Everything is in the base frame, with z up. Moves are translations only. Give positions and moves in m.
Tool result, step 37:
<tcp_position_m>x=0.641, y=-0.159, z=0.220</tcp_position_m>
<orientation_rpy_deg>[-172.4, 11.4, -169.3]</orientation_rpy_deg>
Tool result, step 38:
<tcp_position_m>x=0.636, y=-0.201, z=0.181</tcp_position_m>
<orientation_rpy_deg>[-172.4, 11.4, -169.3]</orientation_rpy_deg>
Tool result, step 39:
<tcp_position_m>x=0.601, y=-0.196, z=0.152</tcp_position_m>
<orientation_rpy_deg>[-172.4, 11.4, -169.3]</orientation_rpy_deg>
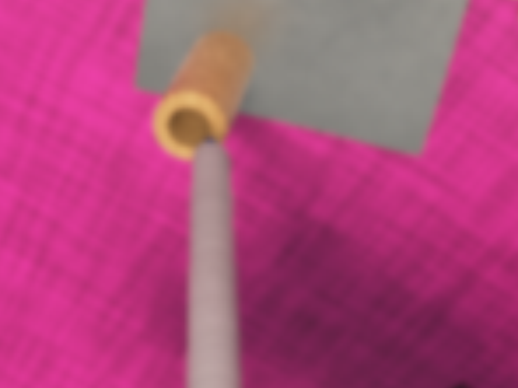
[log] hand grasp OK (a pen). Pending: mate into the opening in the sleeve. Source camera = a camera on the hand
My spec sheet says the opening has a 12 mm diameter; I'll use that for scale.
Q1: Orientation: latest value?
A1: [-172.4, 11.4, -169.3]

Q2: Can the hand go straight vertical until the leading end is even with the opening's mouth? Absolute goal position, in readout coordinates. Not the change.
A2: x=0.601, y=-0.196, z=0.144

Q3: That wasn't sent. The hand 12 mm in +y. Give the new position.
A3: x=0.601, y=-0.184, z=0.152
